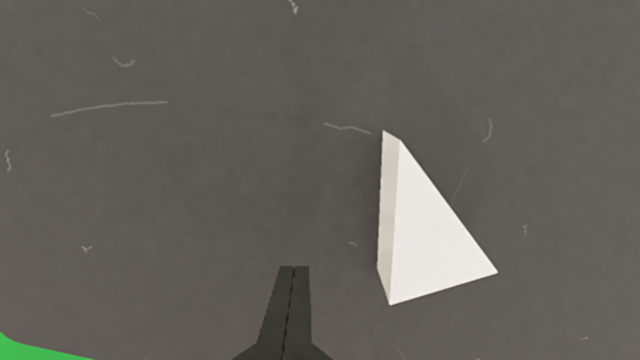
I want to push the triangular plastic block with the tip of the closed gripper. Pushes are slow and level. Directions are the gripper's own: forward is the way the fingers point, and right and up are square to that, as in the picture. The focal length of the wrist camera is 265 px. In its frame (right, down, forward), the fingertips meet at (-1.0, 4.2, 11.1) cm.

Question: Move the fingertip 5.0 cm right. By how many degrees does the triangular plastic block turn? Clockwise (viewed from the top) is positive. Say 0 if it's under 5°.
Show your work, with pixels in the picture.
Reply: The push goes from (295, 280) to (412, 281).
In the picture, it goes mostly right.
The center of mass is at (418, 230). Projected to the push's height, it's at (425, 239).
The push's line passes below the center of mass.
Pushing right, below the center of mass, turns it counterclockwise.
Answer: -26

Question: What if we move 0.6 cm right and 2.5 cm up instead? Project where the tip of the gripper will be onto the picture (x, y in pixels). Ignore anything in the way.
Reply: (308, 226)

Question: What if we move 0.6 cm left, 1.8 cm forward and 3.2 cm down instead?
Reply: (288, 308)

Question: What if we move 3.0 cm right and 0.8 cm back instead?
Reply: (369, 294)

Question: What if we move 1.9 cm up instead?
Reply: (293, 240)

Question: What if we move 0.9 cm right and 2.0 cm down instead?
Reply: (317, 317)

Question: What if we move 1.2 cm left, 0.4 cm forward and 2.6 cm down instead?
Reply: (271, 322)
